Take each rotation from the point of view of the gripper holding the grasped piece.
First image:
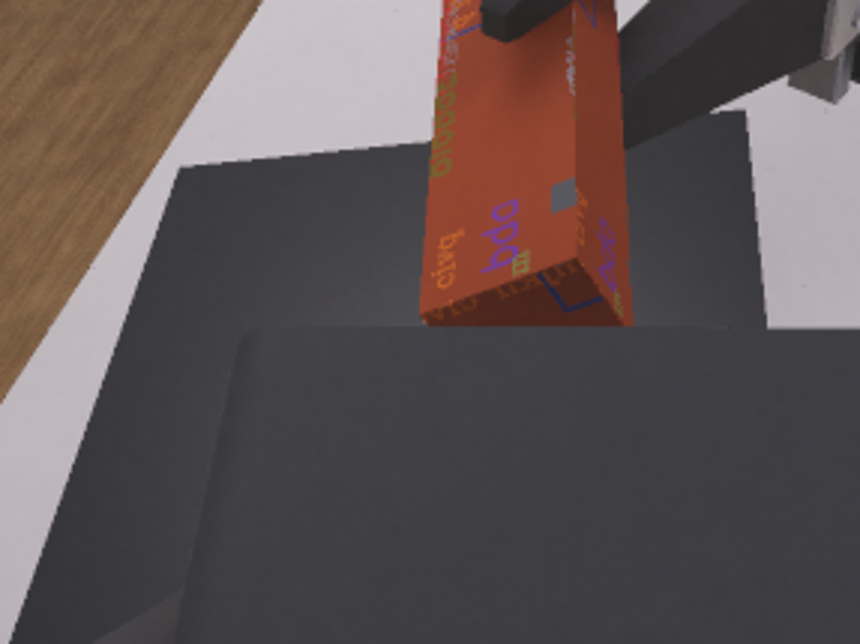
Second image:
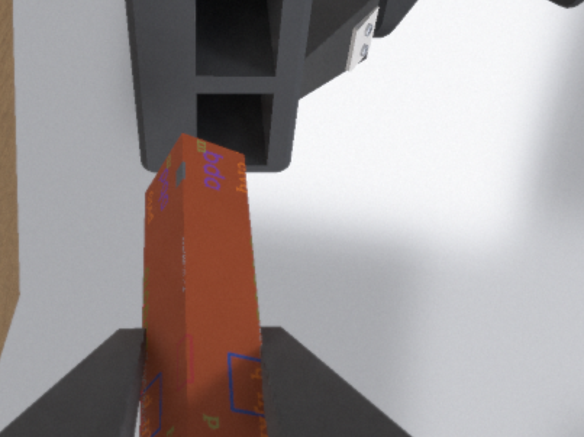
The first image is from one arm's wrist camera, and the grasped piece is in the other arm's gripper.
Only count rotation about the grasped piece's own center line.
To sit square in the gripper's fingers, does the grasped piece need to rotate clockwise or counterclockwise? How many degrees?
26° counterclockwise
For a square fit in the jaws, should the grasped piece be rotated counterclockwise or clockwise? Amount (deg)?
26° counterclockwise
